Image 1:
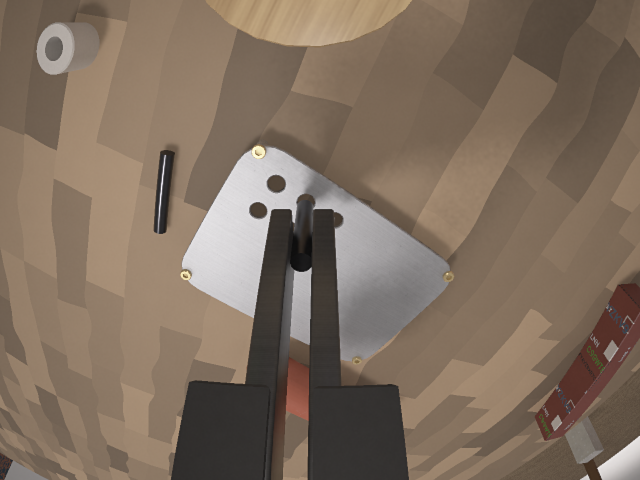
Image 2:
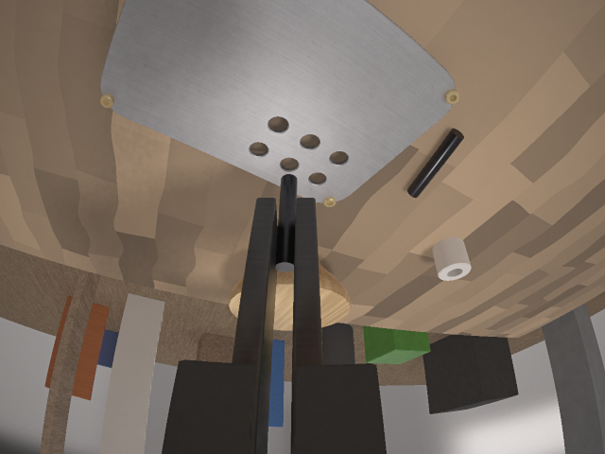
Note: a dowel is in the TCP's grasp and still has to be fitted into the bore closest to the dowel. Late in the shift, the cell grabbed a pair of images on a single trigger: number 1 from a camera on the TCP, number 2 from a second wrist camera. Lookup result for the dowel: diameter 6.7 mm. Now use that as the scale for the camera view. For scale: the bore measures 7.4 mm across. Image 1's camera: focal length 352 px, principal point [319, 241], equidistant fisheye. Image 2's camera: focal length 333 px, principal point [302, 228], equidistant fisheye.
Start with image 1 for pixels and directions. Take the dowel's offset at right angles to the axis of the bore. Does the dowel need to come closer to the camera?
No.

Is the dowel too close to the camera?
Yes.
